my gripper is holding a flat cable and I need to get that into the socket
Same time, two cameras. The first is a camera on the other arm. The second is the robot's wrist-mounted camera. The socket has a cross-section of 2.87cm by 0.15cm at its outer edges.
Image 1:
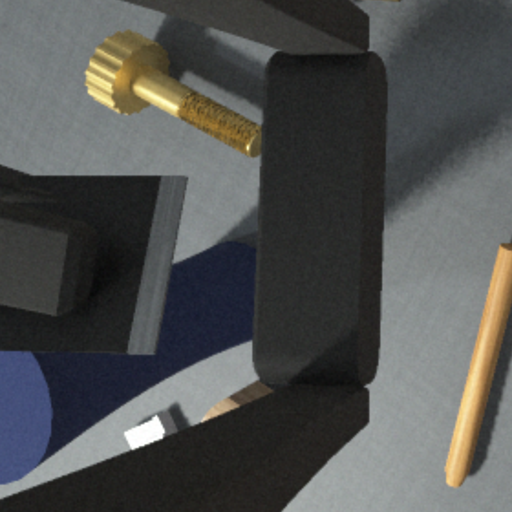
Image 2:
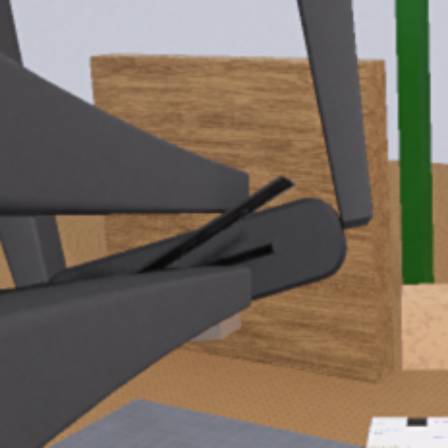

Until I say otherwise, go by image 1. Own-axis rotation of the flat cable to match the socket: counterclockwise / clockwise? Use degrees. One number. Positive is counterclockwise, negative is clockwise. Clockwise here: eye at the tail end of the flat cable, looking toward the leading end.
-16.6

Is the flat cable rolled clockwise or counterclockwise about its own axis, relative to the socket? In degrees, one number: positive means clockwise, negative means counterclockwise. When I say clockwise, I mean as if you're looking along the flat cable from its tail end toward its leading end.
-16.6

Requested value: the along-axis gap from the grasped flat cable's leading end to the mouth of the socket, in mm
13

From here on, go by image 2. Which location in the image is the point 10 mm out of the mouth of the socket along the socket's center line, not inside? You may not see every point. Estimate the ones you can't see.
(178, 277)

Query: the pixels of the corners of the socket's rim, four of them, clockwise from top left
(104, 294), (270, 245), (272, 253), (106, 303)

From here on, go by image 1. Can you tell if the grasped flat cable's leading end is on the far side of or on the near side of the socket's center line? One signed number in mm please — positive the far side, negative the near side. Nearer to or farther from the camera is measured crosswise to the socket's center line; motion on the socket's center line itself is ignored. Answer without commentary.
-5

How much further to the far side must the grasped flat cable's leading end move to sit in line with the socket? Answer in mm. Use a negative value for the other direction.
5

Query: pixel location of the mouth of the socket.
(271, 209)

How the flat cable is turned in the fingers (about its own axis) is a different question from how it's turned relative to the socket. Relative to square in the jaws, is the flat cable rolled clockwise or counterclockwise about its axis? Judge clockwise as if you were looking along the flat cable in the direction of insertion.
counterclockwise

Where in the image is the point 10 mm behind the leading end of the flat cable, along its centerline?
(107, 261)

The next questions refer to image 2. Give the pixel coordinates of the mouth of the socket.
(189, 273)

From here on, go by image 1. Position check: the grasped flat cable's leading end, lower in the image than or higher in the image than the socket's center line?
lower

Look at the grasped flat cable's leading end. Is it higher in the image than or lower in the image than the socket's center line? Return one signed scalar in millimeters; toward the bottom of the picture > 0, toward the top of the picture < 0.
8

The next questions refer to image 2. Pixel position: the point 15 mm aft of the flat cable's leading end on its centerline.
(204, 233)

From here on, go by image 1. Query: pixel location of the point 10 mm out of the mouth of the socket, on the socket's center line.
(209, 209)

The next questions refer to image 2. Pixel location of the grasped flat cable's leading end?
(218, 232)

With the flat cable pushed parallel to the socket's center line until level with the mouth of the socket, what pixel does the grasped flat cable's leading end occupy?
(229, 230)

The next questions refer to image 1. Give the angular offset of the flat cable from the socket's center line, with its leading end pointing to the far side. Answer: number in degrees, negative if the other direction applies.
-0.3

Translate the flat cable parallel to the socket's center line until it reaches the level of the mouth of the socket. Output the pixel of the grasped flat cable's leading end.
(258, 263)

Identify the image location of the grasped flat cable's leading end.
(171, 262)
